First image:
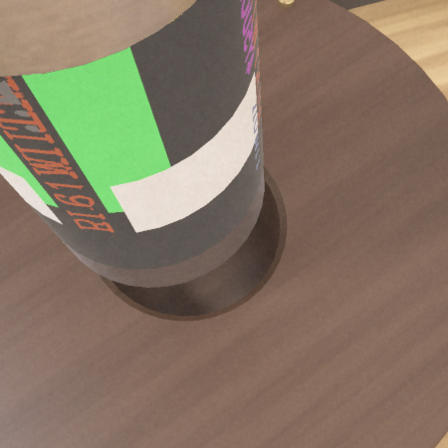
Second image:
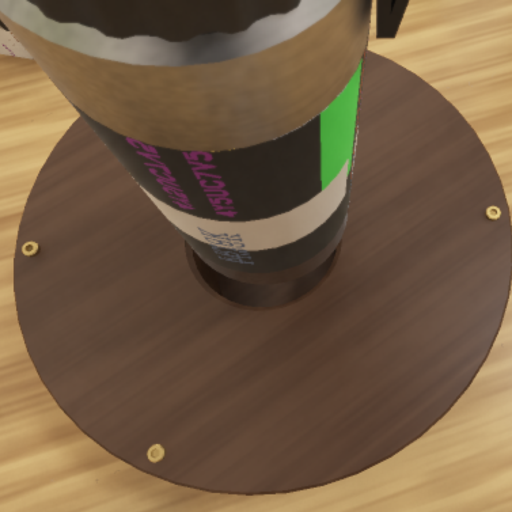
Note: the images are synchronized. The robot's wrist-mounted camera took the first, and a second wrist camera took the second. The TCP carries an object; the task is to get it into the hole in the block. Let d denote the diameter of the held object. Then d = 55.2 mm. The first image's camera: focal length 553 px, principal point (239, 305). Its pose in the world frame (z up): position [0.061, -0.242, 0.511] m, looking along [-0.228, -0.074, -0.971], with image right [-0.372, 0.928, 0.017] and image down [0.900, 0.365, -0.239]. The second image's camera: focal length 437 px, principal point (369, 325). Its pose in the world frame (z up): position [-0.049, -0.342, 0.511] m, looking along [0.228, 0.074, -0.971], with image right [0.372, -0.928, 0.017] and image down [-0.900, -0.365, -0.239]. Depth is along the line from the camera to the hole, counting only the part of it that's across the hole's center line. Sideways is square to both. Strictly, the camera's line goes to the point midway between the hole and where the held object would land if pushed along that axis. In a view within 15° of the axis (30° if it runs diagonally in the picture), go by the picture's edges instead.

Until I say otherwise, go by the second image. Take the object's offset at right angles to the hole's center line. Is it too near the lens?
Yes

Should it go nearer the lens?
No

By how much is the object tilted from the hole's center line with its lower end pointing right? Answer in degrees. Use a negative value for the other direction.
-3

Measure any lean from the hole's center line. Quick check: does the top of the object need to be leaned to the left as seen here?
Yes.

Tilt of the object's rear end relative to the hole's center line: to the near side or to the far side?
near side
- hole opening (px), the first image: (186, 223)
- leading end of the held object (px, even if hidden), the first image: (159, 191)
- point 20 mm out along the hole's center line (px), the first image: (181, 194)
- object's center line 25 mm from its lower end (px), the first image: (137, 135)
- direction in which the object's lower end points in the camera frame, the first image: [0.06, 0.29, 0.95]
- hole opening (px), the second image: (264, 235)
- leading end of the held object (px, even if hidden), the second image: (266, 207)
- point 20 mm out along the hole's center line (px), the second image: (251, 209)
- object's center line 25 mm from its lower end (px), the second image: (254, 168)
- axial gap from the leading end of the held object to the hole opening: 21.7 mm
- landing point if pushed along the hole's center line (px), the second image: (278, 235)
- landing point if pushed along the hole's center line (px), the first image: (168, 222)

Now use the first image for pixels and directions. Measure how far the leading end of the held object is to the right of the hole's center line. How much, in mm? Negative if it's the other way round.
-5.3

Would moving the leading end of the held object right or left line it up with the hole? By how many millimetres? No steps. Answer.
right, 5.3 mm
